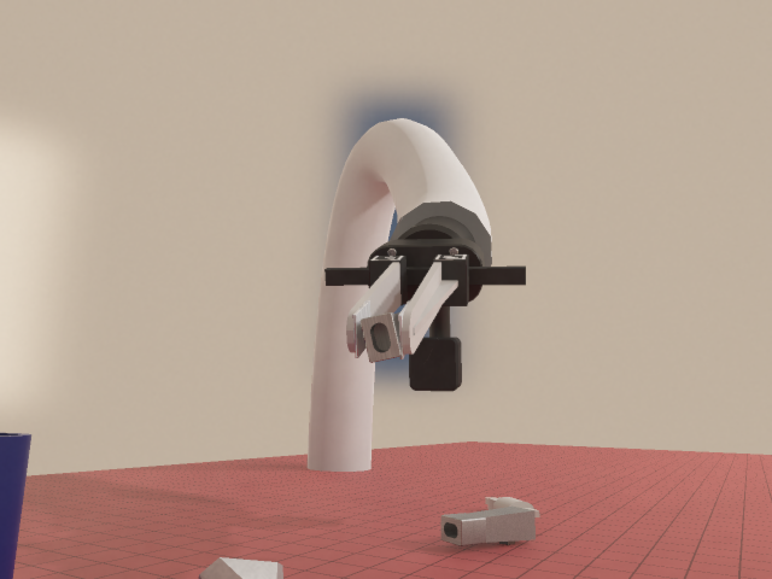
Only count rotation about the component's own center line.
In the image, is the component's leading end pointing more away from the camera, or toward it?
Toward
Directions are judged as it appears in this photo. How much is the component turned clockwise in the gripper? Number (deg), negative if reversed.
-13.2
